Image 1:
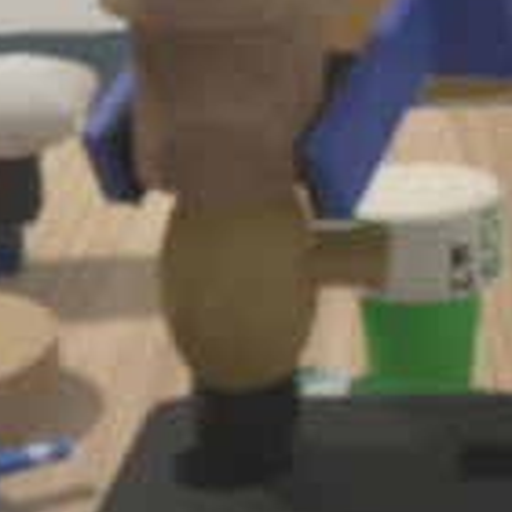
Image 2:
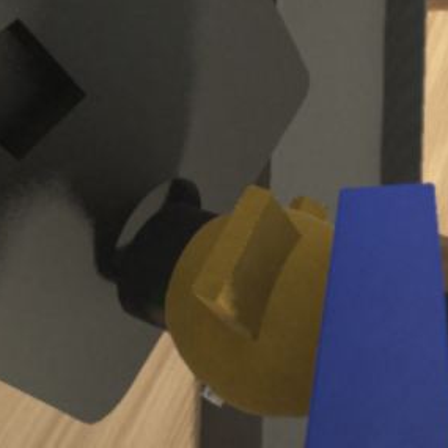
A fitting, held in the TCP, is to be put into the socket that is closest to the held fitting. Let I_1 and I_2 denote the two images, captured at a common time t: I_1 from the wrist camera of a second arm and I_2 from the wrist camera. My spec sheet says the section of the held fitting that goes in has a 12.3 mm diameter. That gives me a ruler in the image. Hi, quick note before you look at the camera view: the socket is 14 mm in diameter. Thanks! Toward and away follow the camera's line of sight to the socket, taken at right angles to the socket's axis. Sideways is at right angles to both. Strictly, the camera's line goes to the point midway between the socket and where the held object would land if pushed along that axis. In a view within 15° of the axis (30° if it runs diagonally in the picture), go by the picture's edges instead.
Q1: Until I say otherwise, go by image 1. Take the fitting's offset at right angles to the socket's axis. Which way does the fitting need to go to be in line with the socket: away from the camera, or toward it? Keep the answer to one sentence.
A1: It needs to go toward the camera.
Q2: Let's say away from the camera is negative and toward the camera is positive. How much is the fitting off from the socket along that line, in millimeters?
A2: -2.1 mm
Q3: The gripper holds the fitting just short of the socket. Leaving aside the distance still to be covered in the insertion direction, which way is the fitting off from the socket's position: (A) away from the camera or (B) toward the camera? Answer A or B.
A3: A
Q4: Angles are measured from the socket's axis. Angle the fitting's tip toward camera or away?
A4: toward
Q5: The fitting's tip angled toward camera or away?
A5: away
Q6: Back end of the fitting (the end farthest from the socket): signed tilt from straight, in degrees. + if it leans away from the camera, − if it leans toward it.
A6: -4°
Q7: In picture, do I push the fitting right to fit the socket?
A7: No
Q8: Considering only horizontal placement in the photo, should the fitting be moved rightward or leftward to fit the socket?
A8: It should be moved leftward.
